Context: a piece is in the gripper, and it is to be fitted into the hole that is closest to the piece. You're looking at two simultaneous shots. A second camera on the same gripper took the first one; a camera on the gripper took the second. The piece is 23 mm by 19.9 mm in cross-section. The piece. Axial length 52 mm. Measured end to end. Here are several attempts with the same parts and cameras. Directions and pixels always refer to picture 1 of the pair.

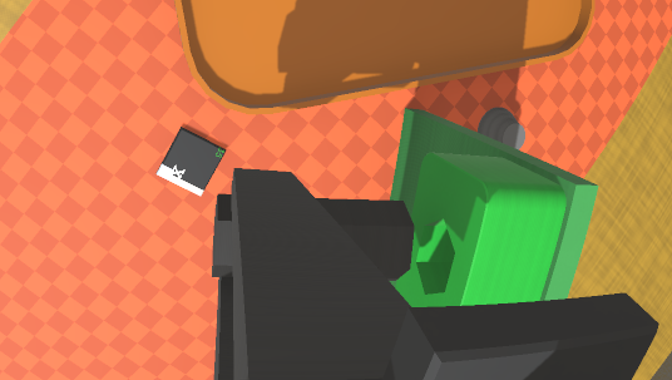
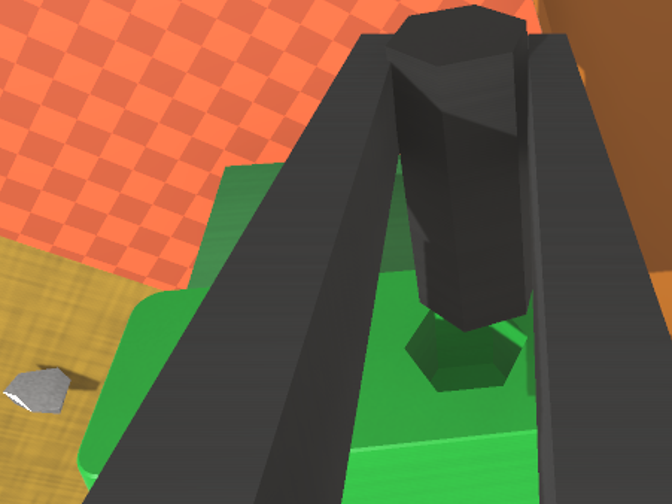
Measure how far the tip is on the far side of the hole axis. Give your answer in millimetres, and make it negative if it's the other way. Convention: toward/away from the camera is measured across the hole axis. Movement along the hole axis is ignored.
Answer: 3
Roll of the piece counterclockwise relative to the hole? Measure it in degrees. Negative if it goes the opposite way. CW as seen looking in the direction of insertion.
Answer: 12
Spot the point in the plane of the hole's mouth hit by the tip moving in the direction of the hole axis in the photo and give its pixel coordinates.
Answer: (430, 241)

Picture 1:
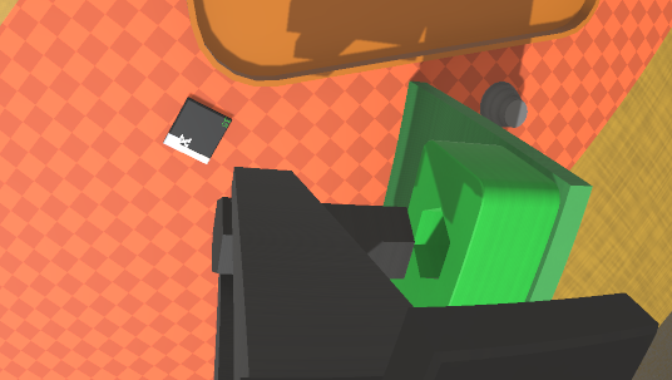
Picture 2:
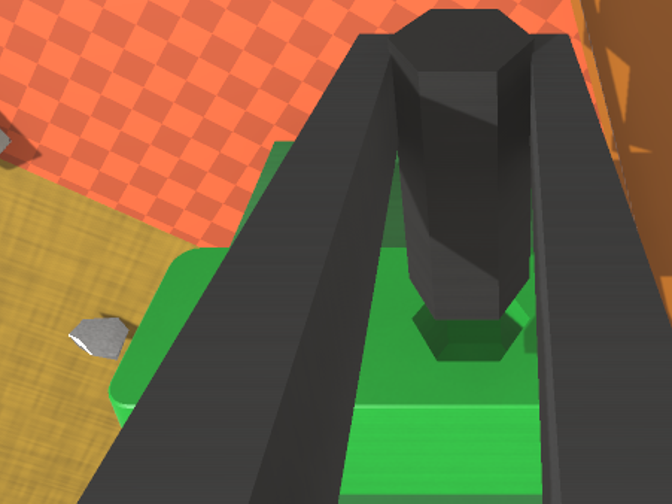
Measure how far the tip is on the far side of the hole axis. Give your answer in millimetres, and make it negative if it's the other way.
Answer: 0
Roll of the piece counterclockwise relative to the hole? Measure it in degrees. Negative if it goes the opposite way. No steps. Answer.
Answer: 0
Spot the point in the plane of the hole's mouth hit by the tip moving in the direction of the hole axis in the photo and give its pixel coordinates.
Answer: (430, 243)

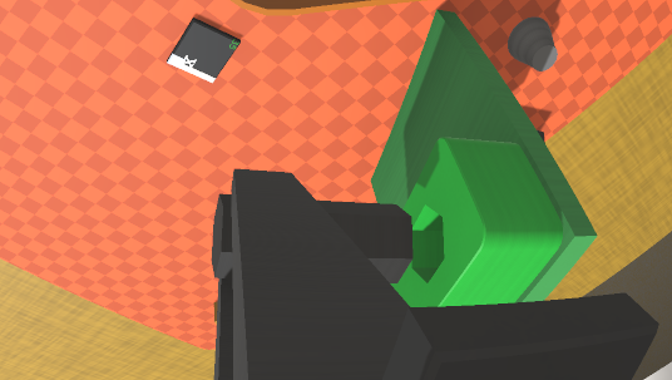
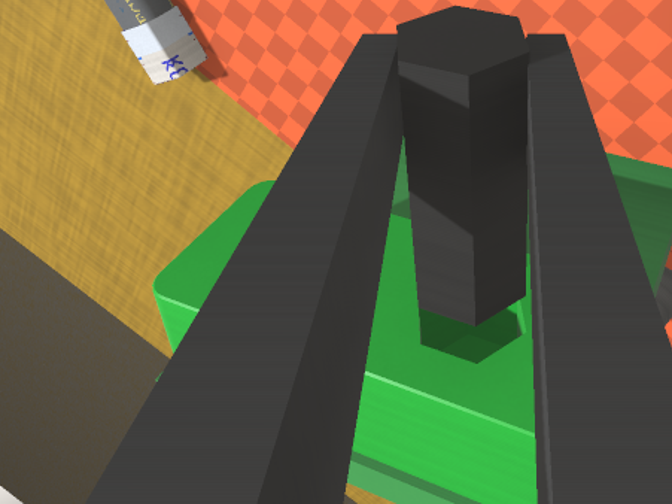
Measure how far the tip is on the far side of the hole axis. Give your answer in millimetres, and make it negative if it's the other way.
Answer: 0
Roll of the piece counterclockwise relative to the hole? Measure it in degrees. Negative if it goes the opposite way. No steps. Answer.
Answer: 0
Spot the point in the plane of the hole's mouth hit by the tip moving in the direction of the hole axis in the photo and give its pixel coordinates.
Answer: (426, 243)

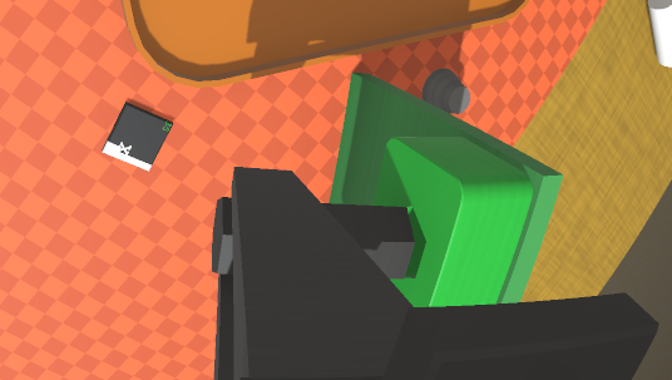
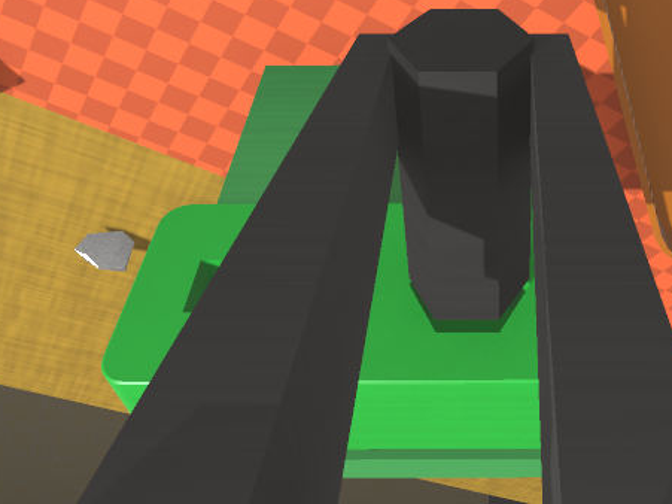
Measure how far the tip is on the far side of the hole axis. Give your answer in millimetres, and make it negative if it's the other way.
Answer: 0
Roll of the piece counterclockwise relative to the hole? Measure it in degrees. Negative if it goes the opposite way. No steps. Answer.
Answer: 0
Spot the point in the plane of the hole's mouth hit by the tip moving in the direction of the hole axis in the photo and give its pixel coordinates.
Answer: (402, 242)

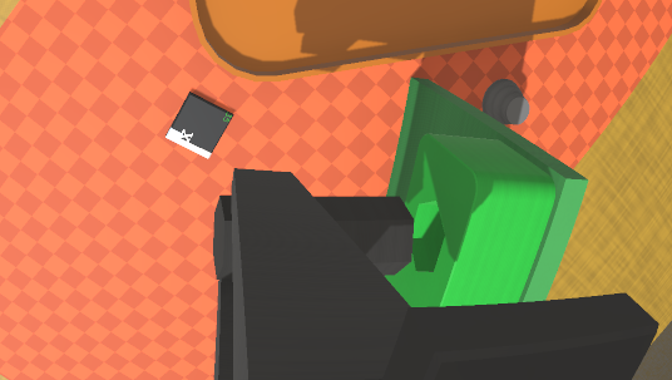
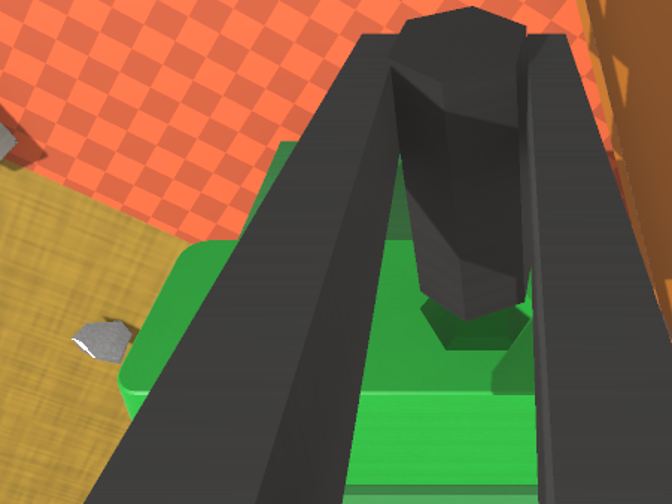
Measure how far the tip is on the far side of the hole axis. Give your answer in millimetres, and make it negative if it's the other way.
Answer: 0
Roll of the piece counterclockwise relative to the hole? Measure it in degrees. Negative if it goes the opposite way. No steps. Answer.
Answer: 21
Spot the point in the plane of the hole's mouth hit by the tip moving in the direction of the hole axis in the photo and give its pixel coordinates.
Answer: (426, 236)

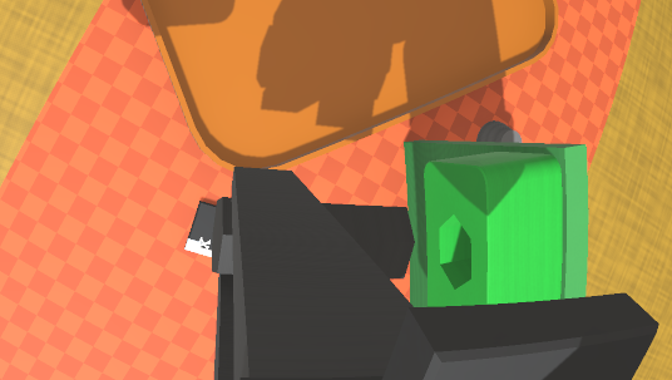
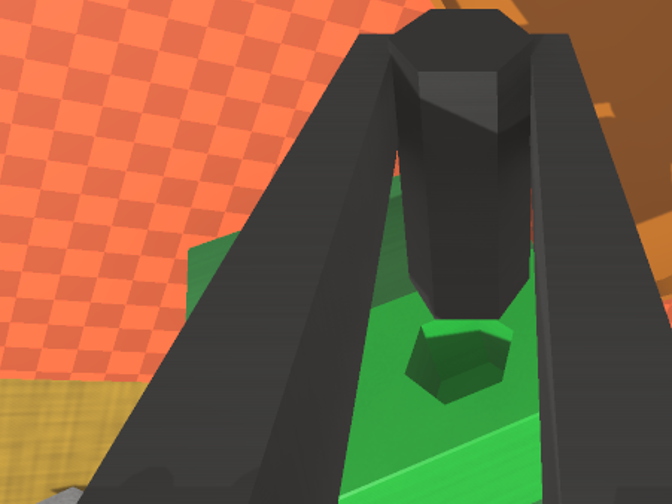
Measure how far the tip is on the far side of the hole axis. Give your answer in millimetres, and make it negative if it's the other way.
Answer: -2
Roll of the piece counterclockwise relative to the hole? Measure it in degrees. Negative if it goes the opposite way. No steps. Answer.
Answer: -18
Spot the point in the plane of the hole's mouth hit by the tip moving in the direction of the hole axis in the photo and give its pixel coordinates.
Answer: (454, 233)
